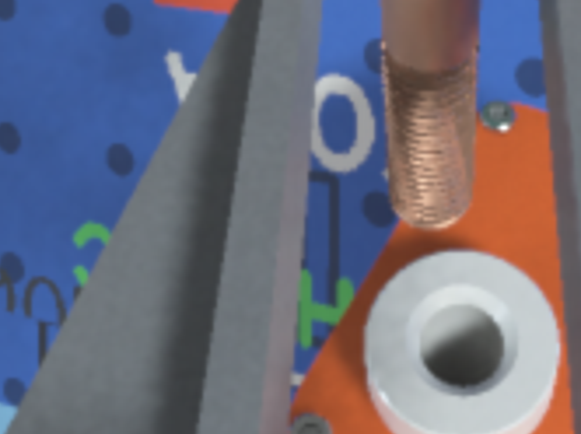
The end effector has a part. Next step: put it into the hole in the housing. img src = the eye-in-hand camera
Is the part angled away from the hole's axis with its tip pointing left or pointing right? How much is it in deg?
0°

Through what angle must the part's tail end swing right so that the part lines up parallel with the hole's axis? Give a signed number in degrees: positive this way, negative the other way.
0

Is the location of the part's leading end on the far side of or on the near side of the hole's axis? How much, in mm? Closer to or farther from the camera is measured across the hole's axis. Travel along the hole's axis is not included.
far side, 12.2 mm

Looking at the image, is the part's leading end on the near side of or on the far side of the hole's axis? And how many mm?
far side, 12.2 mm
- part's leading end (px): x=430, y=193
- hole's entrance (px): x=462, y=339
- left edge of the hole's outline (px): x=419, y=337
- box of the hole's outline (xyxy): [419, 298, 505, 381]
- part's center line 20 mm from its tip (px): x=430, y=111
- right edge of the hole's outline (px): x=505, y=340
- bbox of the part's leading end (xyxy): [390, 158, 471, 230]
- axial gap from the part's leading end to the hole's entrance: 19.6 mm
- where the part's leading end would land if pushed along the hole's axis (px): x=430, y=259
